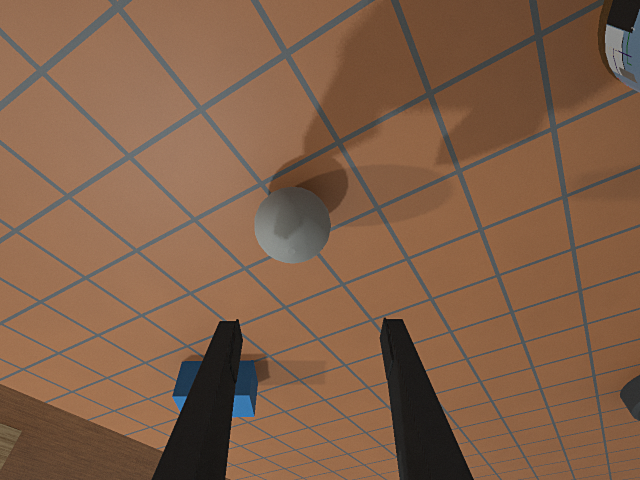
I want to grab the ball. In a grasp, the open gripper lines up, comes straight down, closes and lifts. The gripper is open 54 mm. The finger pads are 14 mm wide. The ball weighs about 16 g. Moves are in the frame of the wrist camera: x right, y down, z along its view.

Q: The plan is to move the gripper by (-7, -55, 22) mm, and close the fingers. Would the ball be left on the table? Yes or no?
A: Yes

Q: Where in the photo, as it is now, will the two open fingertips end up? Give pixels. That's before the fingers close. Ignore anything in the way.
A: (234, 193) and (356, 193)

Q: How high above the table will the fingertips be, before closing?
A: 23 mm
